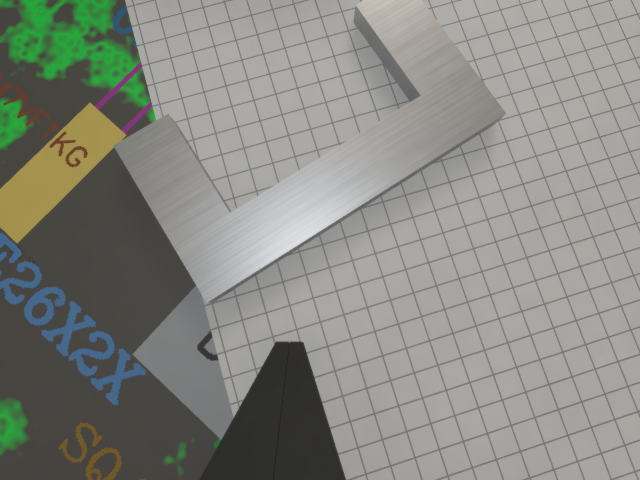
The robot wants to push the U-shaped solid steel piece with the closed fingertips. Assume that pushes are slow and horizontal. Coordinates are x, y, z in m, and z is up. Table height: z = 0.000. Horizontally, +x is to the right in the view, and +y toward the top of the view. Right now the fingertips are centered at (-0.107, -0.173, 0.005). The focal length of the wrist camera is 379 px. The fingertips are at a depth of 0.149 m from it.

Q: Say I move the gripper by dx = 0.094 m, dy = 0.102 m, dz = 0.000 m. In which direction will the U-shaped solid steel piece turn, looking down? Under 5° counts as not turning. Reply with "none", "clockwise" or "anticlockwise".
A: none

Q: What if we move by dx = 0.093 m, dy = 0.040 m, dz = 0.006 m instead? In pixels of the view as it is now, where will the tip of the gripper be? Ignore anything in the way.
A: (526, 246)

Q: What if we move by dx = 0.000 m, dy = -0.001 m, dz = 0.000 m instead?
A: (290, 353)

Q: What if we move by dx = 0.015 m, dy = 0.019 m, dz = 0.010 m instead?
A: (328, 303)

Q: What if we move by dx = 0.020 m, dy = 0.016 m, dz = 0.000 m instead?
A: (340, 309)
